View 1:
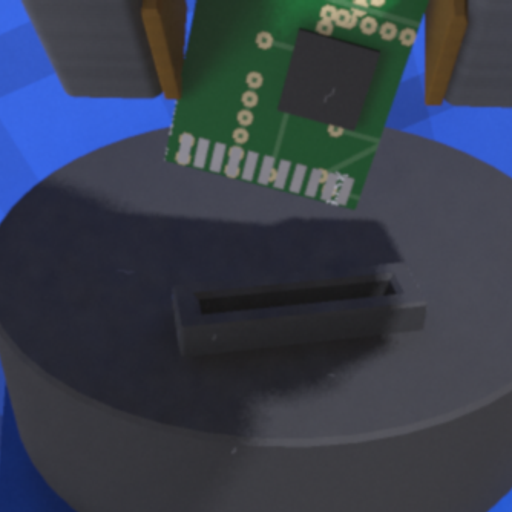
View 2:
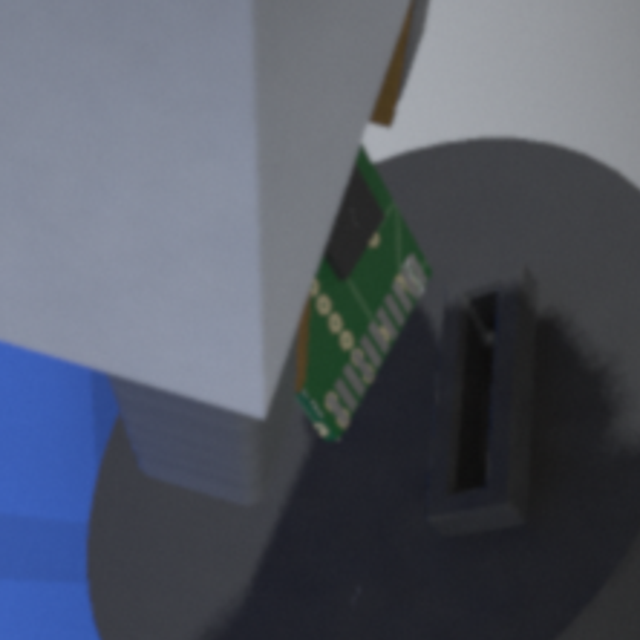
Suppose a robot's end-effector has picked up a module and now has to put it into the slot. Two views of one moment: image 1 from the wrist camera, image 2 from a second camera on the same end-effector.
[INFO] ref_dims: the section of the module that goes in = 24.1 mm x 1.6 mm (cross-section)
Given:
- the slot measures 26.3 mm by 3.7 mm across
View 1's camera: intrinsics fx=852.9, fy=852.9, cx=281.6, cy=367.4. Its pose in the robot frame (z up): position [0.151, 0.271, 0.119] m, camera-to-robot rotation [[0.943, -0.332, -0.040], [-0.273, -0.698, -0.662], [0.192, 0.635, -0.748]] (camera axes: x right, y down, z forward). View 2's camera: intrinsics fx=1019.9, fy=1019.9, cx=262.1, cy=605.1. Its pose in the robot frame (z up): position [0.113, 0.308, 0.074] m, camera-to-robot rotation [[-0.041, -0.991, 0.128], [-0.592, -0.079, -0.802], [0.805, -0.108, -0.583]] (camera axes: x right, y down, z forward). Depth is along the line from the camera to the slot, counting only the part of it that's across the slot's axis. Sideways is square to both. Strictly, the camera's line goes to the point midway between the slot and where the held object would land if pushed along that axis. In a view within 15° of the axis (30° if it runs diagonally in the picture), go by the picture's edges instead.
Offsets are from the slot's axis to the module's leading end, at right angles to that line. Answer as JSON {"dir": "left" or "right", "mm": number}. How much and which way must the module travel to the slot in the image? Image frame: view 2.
{"dir": "right", "mm": 5.2}
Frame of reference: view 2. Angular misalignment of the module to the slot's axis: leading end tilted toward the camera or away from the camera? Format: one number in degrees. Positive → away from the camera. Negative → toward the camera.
-12
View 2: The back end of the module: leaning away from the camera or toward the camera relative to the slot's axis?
Away
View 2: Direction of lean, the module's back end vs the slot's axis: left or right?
Right
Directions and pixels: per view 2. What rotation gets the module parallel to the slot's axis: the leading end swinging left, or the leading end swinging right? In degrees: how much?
Right, 8°
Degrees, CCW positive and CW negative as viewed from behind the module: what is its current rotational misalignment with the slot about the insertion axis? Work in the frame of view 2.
-13°
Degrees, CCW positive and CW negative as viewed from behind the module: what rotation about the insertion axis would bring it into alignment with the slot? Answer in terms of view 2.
13°
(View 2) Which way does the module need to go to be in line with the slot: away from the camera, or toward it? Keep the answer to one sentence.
It needs to go away from the camera.
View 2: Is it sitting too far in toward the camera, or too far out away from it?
Too far in toward the camera
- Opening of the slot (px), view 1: (298, 293)
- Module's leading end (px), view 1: (261, 183)
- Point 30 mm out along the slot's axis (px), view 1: (305, 68)
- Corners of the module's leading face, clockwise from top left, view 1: (165, 155), (354, 205), (355, 210), (164, 161)
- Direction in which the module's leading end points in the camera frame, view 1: [-0.26, 0.77, 0.58]
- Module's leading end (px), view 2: (382, 354)
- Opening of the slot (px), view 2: (474, 385)
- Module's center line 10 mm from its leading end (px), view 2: (335, 279)
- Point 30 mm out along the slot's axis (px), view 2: (335, 215)
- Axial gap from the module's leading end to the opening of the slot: 14.7 mm
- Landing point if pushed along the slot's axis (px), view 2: (445, 424)
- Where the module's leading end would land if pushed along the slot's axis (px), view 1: (261, 282)
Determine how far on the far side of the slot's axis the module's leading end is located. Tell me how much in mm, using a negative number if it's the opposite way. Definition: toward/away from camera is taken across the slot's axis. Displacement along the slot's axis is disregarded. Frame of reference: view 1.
2.3
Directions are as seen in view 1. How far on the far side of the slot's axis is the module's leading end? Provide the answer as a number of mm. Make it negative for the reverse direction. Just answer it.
2.3
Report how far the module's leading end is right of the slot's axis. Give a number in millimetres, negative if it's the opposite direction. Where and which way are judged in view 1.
-5.0
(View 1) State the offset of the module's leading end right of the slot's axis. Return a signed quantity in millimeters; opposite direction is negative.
-5.0
